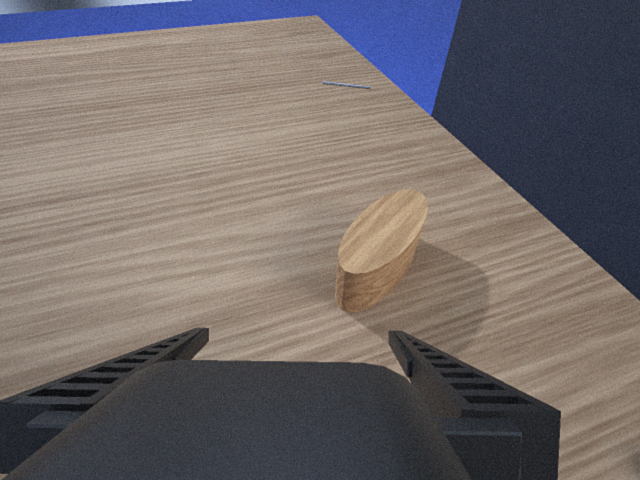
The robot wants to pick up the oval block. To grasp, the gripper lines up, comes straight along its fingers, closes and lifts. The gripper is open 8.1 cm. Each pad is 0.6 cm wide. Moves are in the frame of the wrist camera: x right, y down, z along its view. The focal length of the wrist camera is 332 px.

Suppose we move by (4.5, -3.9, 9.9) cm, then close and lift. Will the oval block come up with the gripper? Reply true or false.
true

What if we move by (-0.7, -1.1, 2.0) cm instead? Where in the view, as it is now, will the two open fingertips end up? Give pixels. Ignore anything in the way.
(208, 302) and (366, 304)

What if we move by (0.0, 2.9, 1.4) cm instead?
(219, 384) and (382, 386)
